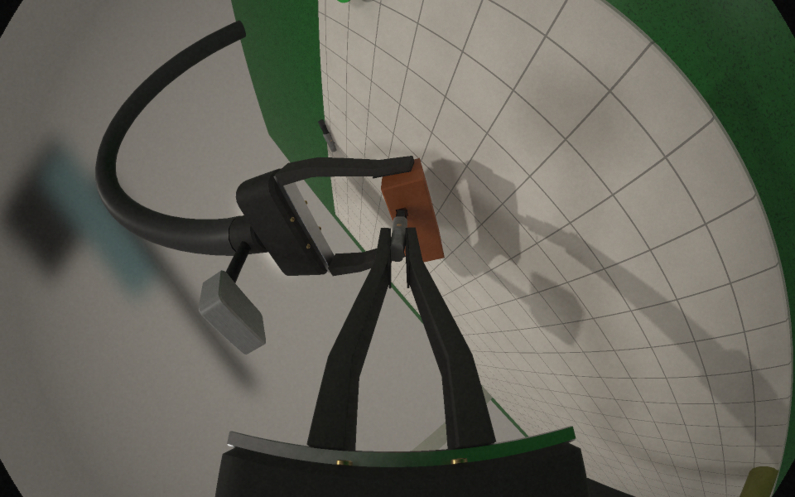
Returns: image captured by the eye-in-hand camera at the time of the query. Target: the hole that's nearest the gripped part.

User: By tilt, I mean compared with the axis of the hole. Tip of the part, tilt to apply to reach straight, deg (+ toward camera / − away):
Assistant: 11°

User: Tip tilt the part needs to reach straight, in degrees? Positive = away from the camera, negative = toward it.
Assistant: -11°

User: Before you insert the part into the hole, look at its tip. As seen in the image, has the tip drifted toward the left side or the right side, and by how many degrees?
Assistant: The right side, 3 degrees

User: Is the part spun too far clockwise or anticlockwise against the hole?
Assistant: clockwise

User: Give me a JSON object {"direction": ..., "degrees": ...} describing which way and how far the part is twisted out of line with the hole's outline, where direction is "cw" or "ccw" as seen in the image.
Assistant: {"direction": "cw", "degrees": 16}

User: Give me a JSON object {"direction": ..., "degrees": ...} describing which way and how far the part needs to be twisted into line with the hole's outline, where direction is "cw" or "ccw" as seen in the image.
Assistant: {"direction": "ccw", "degrees": 16}
